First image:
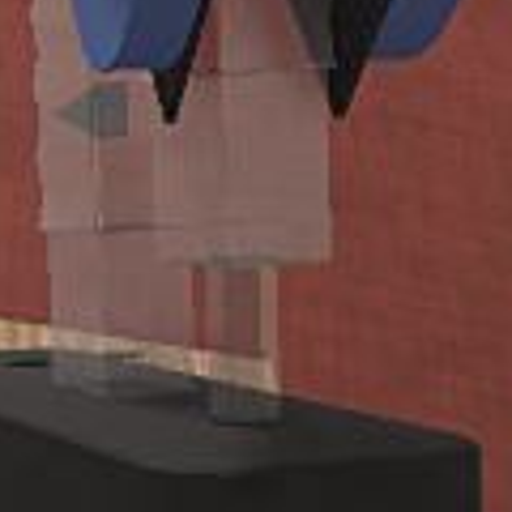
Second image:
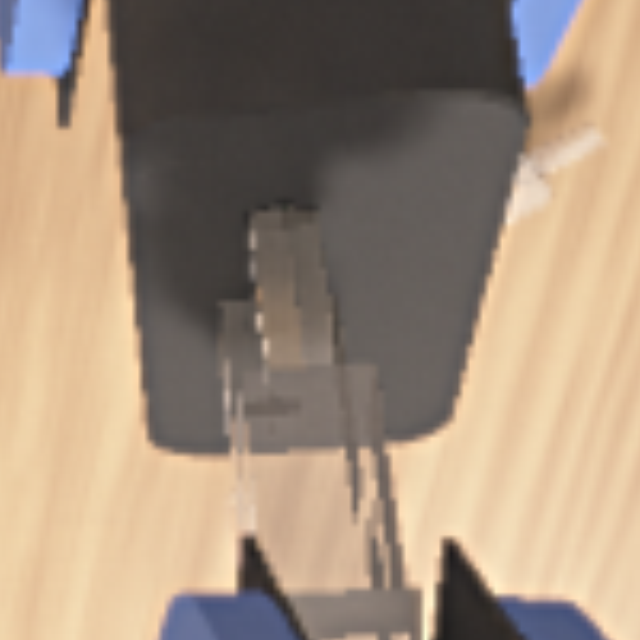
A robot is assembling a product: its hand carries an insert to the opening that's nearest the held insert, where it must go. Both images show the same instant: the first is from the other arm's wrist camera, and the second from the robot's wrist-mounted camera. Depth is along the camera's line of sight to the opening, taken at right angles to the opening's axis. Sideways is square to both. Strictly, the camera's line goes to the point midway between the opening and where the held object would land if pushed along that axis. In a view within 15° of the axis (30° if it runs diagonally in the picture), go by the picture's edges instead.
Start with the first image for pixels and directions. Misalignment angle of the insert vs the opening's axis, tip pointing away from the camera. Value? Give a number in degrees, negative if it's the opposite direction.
0
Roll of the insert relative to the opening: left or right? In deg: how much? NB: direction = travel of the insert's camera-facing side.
Hard to tell from this view: somewhere between 8° left and 21° right. A closer look or another angle would help.
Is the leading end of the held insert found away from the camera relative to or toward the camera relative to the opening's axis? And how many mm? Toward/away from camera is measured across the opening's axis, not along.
0 mm
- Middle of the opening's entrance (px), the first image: (245, 420)
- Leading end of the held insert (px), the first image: (245, 418)
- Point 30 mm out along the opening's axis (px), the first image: (233, 31)
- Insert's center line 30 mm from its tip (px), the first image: (233, 29)
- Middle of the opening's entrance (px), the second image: (281, 216)
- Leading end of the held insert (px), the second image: (282, 219)
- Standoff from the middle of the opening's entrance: 0 mm
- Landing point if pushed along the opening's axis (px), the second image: (281, 216)
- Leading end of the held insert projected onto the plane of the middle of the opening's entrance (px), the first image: (245, 420)
